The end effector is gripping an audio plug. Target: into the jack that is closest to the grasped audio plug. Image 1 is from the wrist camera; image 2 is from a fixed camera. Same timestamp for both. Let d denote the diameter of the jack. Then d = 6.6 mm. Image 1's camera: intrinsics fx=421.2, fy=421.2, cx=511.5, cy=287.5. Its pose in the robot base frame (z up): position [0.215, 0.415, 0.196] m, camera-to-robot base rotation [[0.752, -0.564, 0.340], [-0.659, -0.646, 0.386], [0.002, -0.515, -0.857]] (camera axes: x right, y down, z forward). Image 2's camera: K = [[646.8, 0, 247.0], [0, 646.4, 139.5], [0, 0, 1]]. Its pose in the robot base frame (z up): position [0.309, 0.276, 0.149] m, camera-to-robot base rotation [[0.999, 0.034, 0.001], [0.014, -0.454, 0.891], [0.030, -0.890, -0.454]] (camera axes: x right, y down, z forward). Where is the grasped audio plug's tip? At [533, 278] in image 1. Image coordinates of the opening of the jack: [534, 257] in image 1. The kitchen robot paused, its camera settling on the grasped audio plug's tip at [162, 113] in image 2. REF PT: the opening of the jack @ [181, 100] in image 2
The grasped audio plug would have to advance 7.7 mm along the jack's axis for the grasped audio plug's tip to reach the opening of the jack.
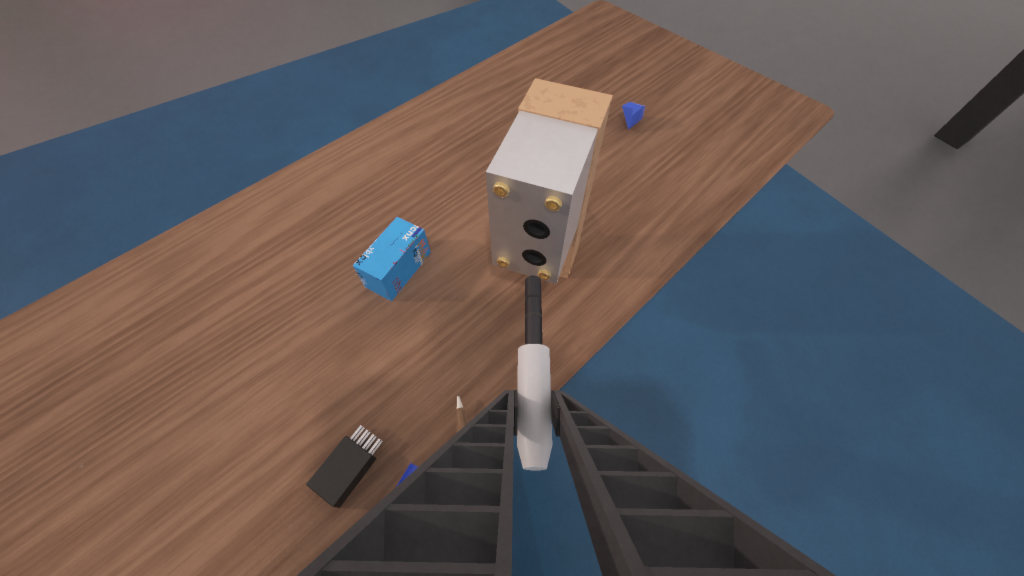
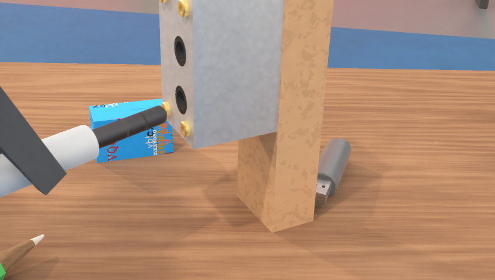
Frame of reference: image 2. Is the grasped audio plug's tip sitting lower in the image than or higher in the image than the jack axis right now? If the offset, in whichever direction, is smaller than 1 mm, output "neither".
Lower

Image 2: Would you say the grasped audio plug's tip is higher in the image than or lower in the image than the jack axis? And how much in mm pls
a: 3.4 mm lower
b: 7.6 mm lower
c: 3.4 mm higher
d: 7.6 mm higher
a

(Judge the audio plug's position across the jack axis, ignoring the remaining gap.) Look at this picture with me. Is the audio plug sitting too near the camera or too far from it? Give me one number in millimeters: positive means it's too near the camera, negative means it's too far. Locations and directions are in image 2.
+0.8 mm

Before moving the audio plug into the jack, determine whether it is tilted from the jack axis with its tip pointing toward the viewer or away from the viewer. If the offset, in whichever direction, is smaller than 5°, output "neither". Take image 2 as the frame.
Away

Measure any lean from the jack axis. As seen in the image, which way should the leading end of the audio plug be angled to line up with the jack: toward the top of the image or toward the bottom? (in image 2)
bottom
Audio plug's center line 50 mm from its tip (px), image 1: [534, 406]
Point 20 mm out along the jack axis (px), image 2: [125, 109]
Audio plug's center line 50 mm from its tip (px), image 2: [30, 164]
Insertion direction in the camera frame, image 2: [0.88, -0.19, 0.43]
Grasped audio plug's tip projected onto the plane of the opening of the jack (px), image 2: [183, 109]
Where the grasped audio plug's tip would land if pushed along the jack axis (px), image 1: [539, 263]
